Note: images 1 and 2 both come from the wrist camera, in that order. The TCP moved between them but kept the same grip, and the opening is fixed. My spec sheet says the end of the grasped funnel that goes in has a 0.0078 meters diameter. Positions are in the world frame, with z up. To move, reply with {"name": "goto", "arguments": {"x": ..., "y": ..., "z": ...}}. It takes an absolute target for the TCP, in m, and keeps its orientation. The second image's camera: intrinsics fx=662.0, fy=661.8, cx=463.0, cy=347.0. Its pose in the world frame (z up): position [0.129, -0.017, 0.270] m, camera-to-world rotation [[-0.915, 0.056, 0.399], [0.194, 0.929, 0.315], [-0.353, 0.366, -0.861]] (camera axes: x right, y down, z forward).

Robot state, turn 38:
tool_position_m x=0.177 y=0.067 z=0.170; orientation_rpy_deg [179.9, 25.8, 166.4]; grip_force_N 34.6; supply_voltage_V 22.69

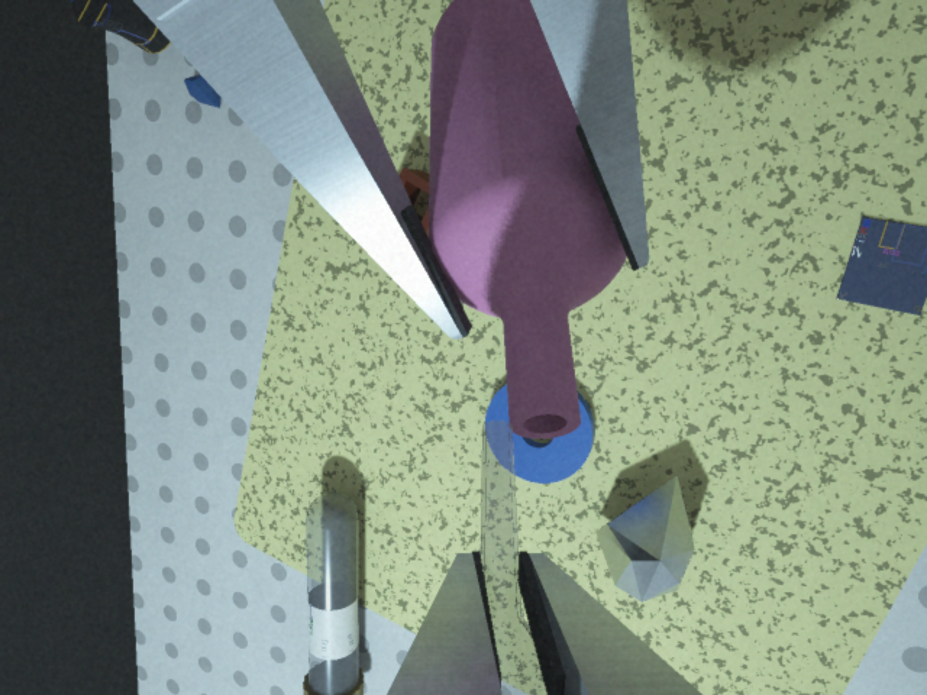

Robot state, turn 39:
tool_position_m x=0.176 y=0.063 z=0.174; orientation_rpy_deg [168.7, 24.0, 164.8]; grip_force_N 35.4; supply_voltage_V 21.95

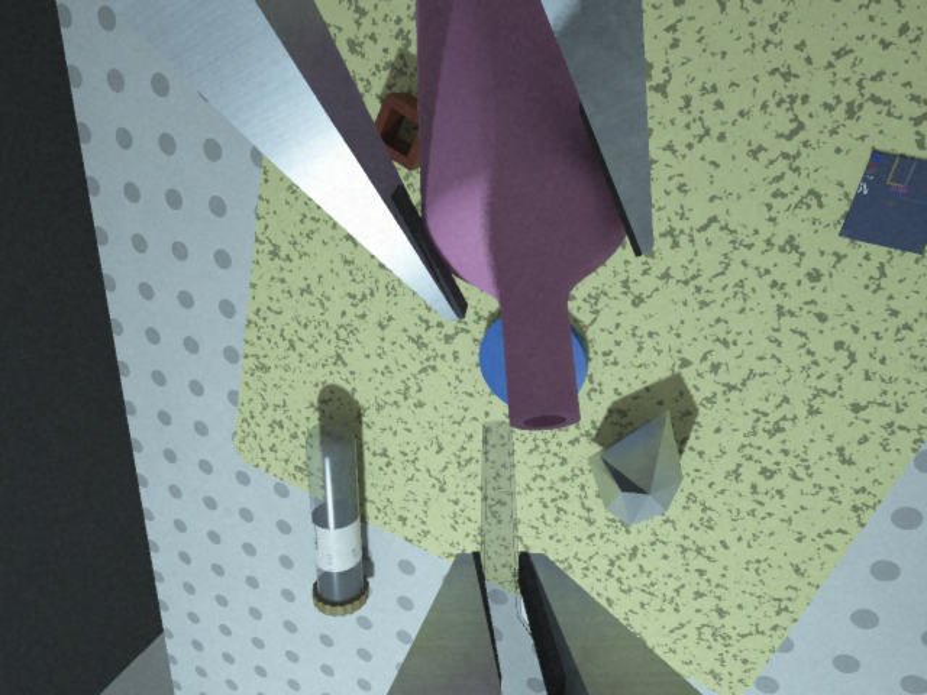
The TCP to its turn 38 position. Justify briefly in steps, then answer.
Now at x=0.176 y=0.063 z=0.174
Move by x=0.001 y=0.004 z=-0.004
x: 0.176 + 0.001 = 0.177
y: 0.063 + 0.004 = 0.067
z: 0.174 - 0.004 = 0.170
Answer: {"name": "goto", "arguments": {"x": 0.177, "y": 0.067, "z": 0.170}}
